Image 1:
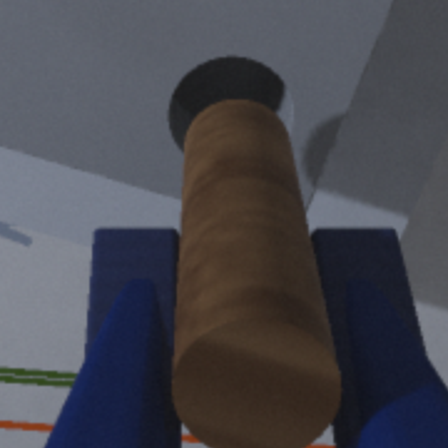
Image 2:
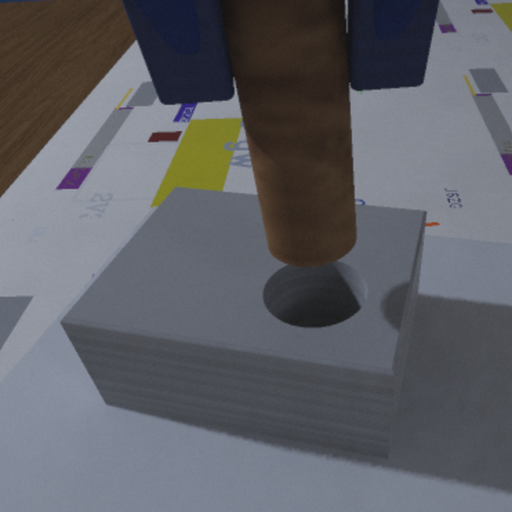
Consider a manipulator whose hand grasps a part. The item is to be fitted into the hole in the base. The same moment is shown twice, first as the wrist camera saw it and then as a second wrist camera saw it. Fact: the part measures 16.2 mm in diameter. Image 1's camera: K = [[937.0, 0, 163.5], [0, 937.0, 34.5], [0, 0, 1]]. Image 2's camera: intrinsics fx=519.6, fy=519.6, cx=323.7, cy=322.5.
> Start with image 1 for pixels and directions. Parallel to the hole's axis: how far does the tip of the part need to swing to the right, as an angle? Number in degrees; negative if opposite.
-2
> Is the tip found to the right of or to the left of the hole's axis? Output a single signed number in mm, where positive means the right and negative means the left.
0
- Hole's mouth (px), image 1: (230, 115)
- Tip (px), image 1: (237, 148)
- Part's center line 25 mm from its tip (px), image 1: (243, 230)
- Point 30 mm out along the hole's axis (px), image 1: (246, 200)
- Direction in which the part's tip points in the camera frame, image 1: [0.04, -0.30, 0.95]
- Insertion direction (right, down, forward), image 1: [0.00, -0.30, 0.95]
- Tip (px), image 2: (312, 238)
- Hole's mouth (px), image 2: (315, 290)
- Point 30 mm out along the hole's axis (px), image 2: (304, 147)
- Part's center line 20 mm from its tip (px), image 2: (298, 132)
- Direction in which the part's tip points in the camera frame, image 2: [0.09, 0.71, 0.70]
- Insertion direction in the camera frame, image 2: [0.04, 0.71, 0.70]
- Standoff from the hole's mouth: 13 mm
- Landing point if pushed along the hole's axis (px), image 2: (315, 291)
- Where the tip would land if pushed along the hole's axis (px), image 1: (231, 116)
